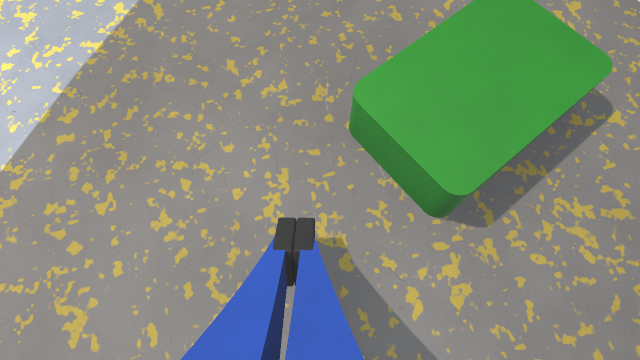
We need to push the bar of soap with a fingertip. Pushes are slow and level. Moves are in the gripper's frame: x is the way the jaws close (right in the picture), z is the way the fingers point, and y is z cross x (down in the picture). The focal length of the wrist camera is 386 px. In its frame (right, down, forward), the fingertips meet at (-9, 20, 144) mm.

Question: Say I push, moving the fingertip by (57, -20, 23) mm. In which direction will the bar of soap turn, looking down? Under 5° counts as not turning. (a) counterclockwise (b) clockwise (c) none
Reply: a

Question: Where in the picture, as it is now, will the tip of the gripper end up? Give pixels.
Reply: (442, 161)

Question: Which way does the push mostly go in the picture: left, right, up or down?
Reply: right
